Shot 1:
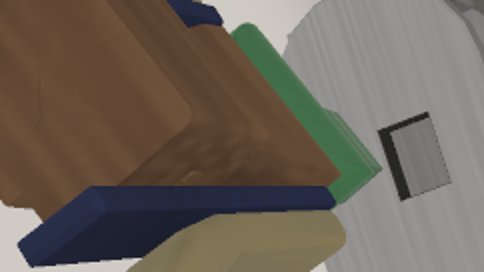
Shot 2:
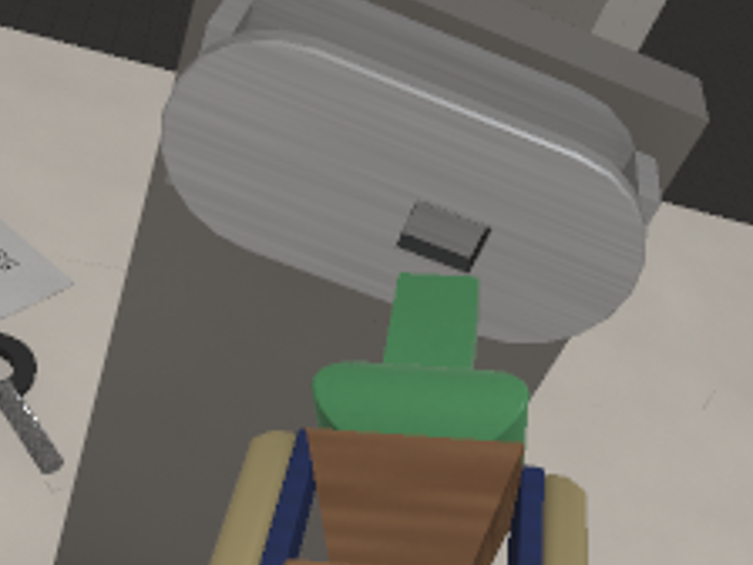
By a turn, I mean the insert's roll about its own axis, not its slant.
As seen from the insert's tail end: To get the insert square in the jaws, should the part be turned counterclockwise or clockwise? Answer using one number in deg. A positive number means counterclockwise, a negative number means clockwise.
-7
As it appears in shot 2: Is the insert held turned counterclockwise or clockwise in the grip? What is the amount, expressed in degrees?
7 degrees counterclockwise
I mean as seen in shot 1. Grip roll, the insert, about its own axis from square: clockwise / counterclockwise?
counterclockwise
